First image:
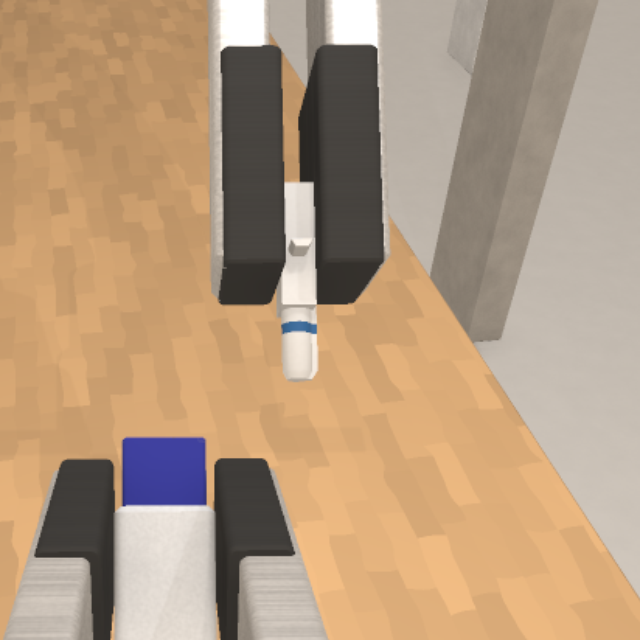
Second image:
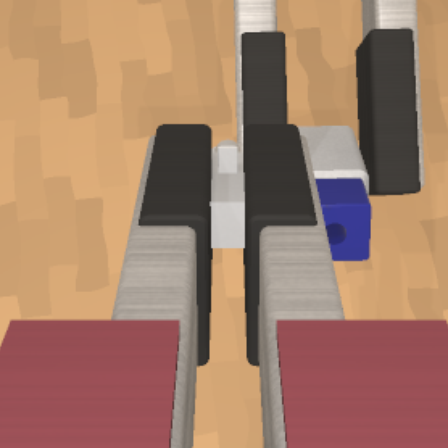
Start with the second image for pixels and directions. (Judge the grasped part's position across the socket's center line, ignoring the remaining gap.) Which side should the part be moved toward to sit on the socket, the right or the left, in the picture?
right
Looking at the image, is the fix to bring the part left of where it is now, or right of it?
The fix is to bring it right.
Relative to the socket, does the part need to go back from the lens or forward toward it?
Back from the lens, 26.8 mm.
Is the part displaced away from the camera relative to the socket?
No
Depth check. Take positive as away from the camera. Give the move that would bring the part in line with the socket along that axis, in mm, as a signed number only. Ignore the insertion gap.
+26.8
